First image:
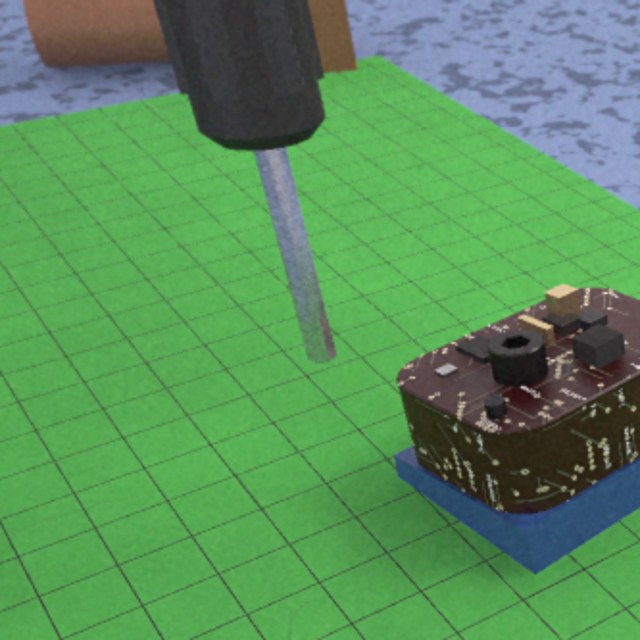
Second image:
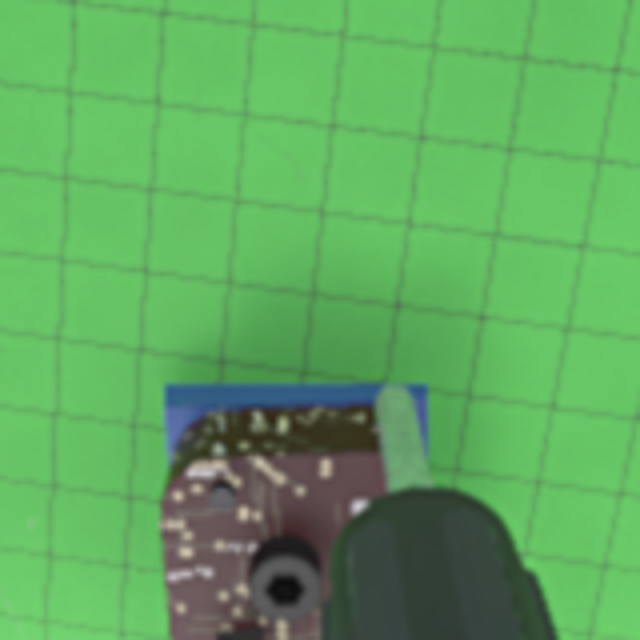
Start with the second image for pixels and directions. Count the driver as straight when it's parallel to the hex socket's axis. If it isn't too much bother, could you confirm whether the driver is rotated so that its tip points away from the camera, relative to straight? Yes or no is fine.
No

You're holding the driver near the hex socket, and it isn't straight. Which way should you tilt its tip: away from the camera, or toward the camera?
away

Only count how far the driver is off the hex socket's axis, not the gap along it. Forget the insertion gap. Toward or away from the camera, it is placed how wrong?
Too much toward the camera

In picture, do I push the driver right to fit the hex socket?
No
